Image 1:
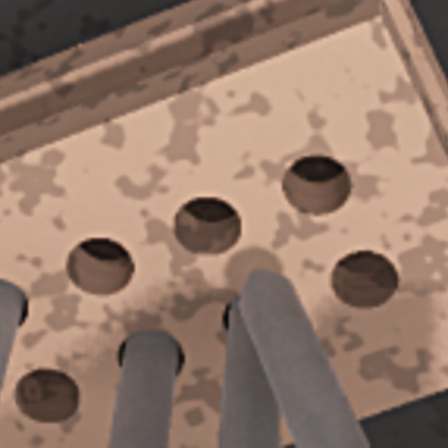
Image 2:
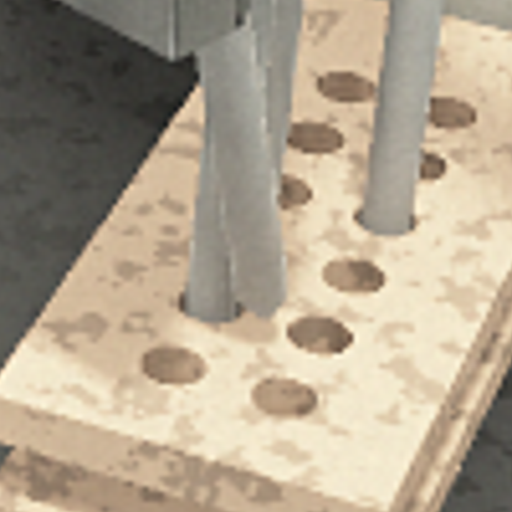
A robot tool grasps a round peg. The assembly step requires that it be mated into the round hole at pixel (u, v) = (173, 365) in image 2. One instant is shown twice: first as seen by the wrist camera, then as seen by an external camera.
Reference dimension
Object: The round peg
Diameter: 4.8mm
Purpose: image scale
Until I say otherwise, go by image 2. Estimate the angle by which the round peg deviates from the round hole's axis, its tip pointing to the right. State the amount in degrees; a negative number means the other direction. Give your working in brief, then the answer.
Tip at (265, 311)
30 mm back along its center line: (228, 72)
If it were straight, that would be at (302, 20)
The difference has a component of 67.9 px to the left
At about 12.28 px/mm, that's 67.9 / 12.28 = 5.5 mm
Its back end leans asin(5.5 / 30) = 11° that way, so its tip points to the right
=> +11

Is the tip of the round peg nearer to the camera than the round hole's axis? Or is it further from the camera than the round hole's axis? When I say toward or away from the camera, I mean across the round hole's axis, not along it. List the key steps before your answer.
Image 2: tip at (265, 311), round hole at (173, 365)
Image 1: tip at (257, 278), round hole at (364, 279)
Let g be the gap along the axis, d the offset away from image 2's camera, and s the offset to the right in image 2
s ≈ 7.4 mm
In image 2 it looks 5.7 mm out along the axis: 0.8 g + 0.6 d - 0.01 s = 5.7
In image 1 it looks -8.8 mm across the axis (right is positive): -0.8 d - 0.59 s = -8.8
Solving: g = 3.1 mm, d = 5.5 mm
=> further

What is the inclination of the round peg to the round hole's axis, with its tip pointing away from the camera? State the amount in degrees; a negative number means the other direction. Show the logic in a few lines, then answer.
If it were straight, the round peg would be seen about 54° from end-on
It's seen about 41° from end-on
Its back end leans 54 - 41 = 13° nearer to the camera, so its tip points further from the camera
=> +13
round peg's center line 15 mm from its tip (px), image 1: (310, 396)
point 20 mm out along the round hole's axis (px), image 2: (194, 175)
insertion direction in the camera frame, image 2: [-0.01, 0.84, 0.55]
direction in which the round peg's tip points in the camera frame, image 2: [0.22, 0.69, 0.69]
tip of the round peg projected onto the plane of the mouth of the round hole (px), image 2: (262, 338)
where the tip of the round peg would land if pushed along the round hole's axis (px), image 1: (259, 256)
